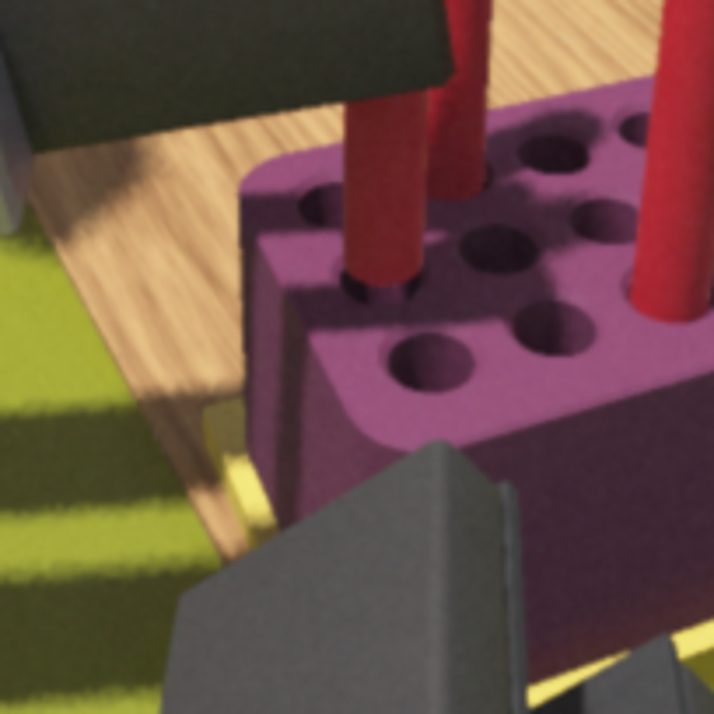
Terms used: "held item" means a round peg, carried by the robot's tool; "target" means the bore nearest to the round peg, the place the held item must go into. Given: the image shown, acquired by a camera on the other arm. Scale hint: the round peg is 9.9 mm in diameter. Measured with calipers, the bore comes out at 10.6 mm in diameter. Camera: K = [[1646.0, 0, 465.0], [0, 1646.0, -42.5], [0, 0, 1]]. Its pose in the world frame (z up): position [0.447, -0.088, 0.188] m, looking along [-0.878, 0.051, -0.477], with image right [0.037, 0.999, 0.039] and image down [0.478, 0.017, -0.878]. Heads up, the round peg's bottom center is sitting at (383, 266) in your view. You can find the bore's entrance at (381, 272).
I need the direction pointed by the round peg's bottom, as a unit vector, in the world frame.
[0.00, 0.00, -1.00]

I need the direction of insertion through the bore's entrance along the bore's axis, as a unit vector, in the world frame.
[0.00, 0.00, -1.00]

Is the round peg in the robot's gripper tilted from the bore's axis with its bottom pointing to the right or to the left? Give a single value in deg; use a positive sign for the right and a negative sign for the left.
0.2

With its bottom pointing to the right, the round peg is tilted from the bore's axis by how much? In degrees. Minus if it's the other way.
0.2

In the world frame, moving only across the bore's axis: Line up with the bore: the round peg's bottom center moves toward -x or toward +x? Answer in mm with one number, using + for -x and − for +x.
3.1

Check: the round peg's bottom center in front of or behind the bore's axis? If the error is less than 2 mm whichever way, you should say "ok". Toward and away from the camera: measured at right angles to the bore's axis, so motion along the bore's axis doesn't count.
In front

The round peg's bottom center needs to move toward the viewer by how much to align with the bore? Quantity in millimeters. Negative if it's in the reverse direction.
-3.1

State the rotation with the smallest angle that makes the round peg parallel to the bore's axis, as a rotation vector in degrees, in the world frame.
[0, 0, 0]
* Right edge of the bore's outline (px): (422, 272)
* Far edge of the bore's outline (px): (381, 246)
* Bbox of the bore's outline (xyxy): [339, 246, 422, 299]
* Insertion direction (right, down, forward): [-0.04, 0.88, 0.48]
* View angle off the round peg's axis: 51.0 degrees
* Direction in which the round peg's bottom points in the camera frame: [-0.04, 0.88, 0.47]
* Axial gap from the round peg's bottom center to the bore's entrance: 3.4 mm
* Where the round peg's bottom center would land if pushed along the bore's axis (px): (382, 288)
